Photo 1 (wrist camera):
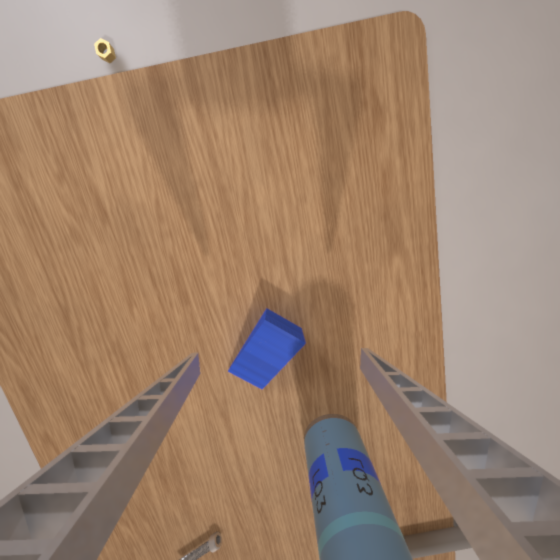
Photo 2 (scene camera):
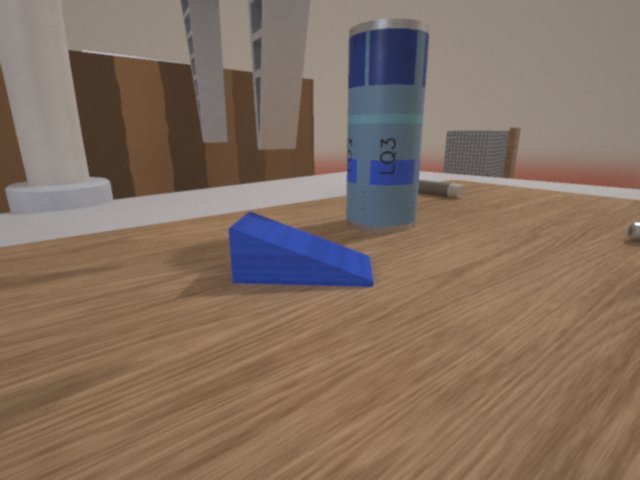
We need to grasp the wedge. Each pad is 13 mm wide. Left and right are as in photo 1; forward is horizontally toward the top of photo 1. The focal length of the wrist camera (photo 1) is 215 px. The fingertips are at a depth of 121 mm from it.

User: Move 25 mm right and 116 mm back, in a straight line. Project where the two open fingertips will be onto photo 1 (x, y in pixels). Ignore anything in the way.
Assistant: (249, 522) and (386, 517)

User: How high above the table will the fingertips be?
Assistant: 64 mm

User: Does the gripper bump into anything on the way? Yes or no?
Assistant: Yes

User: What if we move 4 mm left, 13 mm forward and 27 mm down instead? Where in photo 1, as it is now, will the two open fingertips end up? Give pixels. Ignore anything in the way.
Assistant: (205, 323) and (340, 319)

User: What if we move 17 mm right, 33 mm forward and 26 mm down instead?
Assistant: (235, 294) and (374, 291)

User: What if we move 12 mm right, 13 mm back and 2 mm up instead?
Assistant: (220, 386) and (381, 381)

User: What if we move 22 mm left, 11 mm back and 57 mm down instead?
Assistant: (198, 337) and (307, 333)

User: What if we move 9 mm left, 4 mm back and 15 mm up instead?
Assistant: (171, 388) and (354, 382)

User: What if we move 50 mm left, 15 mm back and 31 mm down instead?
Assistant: (144, 358) and (272, 354)
